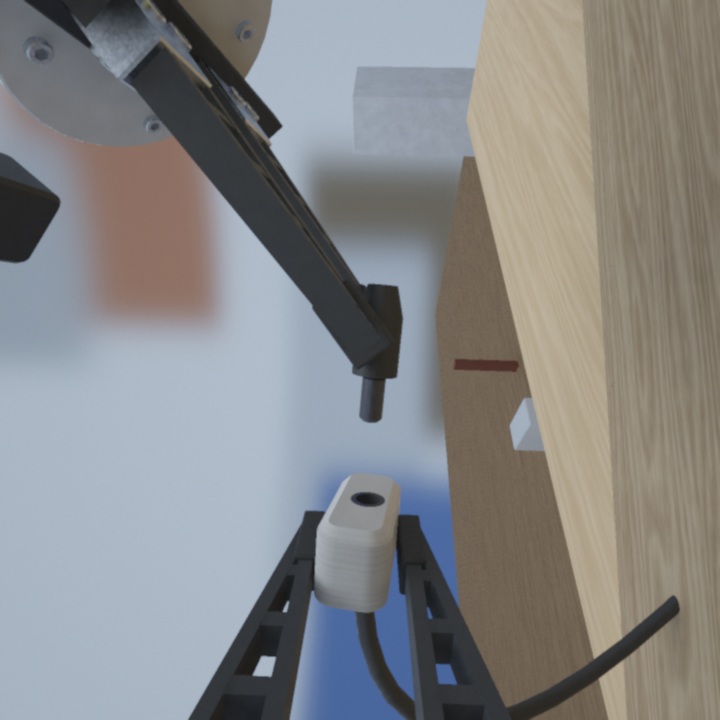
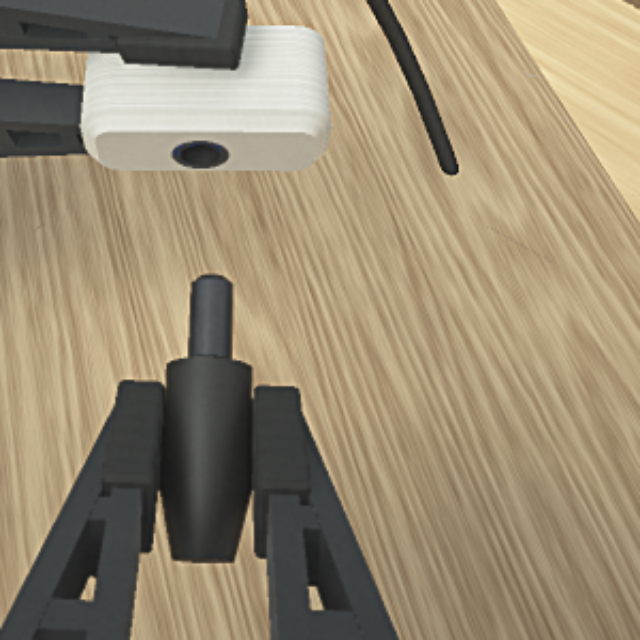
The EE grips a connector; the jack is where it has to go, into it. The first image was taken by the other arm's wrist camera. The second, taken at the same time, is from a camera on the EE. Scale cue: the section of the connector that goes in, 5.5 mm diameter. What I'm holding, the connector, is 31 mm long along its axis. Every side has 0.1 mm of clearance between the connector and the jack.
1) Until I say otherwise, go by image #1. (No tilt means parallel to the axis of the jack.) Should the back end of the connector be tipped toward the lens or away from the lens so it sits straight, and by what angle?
Away from the lens, 1.8°
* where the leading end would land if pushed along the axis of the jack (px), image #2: (213,151)
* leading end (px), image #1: (370,420)
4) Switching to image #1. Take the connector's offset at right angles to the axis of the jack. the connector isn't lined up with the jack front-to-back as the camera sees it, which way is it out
back, away from the camera
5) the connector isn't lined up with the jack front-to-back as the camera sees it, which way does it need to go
forward, toward the camera
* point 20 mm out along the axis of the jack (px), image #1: (373,415)
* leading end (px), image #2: (212,279)
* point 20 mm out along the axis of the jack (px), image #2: (198,294)
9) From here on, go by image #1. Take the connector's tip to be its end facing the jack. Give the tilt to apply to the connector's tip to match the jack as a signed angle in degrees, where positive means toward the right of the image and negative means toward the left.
+1.6°
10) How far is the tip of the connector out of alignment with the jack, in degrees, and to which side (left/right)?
1.6 degrees, left
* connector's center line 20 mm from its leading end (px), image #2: (206,448)
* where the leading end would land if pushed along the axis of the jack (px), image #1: (365,495)
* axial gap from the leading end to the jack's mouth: 18 mm
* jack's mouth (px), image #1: (367,499)
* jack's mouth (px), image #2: (200,154)
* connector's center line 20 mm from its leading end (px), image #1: (378,335)
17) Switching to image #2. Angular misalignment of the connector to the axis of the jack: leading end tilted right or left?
right
